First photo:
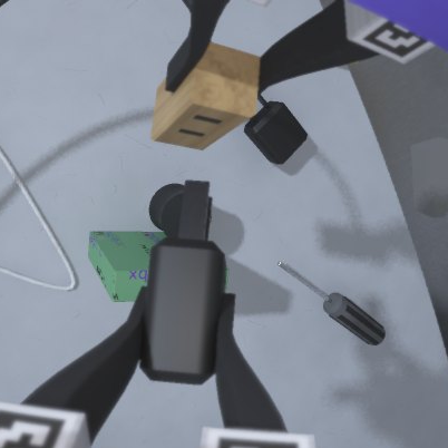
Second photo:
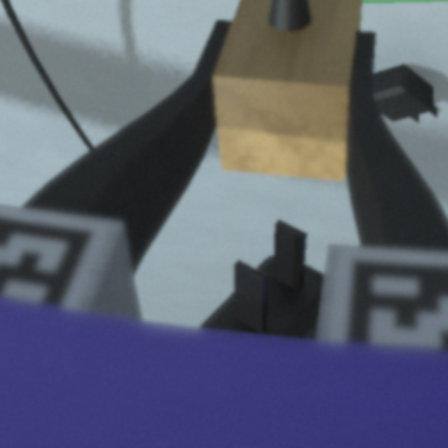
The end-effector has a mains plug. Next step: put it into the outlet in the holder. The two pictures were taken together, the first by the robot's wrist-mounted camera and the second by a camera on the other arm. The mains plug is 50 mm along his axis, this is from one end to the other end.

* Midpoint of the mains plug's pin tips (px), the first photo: [199, 188]
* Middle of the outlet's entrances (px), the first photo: [199, 126]
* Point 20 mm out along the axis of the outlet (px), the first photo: [193, 190]
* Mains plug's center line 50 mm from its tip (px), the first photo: [181, 380]
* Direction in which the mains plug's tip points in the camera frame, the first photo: [0.08, -0.99, 0.11]
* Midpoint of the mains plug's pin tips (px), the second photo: [271, 247]
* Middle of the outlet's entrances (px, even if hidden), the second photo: [290, 115]
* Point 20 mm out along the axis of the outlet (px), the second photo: [291, 195]
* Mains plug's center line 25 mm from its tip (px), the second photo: [269, 329]
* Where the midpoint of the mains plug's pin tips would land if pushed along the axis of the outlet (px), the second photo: [267, 158]
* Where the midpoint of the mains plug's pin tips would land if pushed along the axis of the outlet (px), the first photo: [206, 112]

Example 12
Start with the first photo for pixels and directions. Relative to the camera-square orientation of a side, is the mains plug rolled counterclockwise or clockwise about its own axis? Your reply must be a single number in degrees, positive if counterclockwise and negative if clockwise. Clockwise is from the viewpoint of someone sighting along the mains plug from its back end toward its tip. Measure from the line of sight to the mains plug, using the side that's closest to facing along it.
6

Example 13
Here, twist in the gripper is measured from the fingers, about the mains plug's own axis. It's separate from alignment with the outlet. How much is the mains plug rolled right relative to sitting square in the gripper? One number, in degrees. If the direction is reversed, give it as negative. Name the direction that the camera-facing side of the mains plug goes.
0

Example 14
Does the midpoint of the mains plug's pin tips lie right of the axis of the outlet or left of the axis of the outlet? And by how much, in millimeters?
Right, 1.7 mm

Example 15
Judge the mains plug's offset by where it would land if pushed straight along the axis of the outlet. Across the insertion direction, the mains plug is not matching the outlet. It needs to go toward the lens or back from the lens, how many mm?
Back from the lens, 11.3 mm.

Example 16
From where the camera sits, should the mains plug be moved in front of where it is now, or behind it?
behind

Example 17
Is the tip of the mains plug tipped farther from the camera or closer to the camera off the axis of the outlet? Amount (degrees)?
Farther, 4 degrees

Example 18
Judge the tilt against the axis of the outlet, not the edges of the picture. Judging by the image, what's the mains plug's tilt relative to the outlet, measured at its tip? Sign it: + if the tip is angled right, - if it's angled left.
2°

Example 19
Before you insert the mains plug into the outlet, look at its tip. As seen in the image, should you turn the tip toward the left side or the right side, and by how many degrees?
The left side, 2 degrees

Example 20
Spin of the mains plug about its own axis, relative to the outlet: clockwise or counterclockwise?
Counterclockwise

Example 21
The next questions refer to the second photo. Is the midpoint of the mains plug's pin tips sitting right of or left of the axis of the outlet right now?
Left

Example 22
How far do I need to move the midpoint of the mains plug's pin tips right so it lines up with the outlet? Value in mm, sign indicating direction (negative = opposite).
4.1
